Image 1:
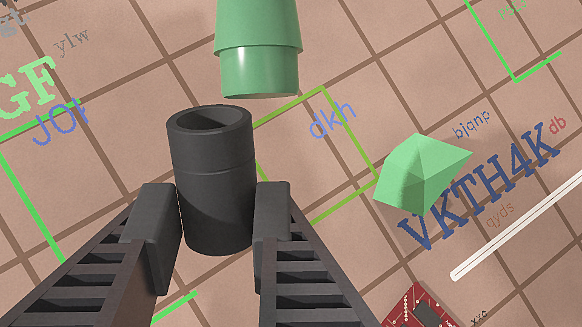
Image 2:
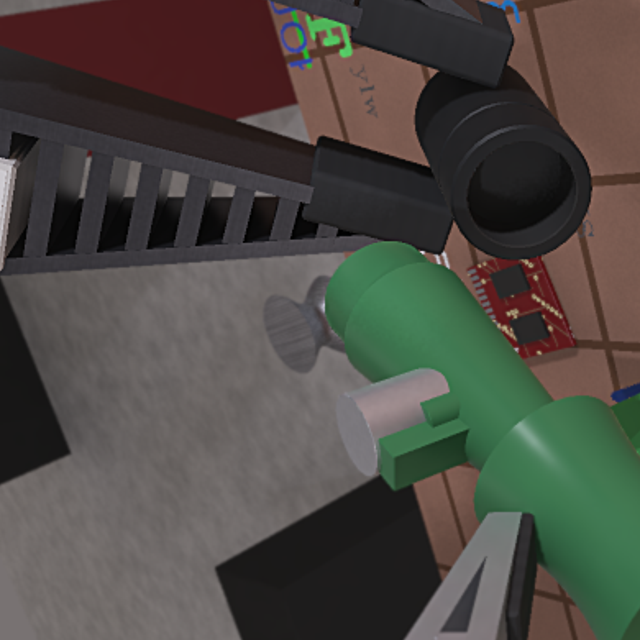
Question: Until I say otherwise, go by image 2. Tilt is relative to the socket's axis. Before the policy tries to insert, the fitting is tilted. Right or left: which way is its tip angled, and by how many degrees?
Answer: Left, 17 degrees

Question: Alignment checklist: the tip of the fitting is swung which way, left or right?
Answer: left

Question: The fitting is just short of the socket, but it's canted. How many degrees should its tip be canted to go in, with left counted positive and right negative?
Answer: -17°

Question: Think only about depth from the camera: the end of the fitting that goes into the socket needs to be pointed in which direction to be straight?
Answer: Away from the camera

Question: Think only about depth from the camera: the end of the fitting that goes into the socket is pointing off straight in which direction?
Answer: Toward the camera

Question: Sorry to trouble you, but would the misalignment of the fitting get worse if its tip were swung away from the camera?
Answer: No

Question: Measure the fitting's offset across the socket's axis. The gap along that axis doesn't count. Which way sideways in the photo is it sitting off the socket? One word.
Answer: left
